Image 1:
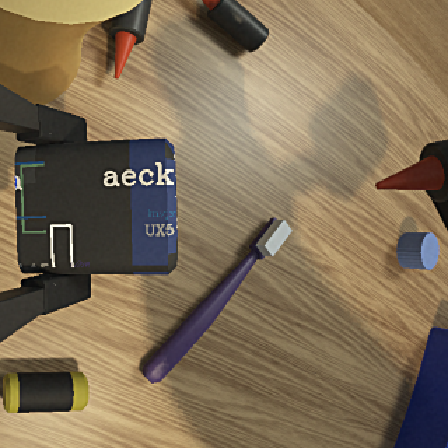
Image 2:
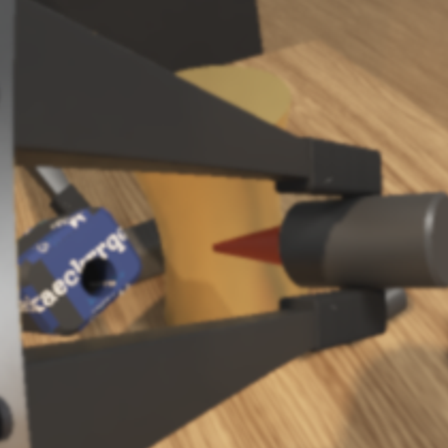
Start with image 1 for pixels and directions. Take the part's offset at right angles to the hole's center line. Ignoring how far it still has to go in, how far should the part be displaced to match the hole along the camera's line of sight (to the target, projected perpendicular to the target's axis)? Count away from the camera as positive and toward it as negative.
+4.3 mm
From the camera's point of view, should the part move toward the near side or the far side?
Toward the far side.
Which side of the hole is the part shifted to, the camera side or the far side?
The camera side, 4.3 mm.
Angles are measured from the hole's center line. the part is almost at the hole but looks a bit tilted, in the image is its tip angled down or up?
its tip is angled down.
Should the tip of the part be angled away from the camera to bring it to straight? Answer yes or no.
yes
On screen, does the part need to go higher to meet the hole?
No
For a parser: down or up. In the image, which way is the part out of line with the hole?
up
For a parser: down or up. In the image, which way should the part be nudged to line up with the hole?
down
